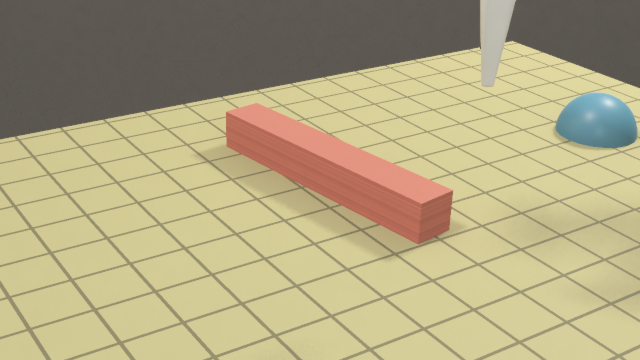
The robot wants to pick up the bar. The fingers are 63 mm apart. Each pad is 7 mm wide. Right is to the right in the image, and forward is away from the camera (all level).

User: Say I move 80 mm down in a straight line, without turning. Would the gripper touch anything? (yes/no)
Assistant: no
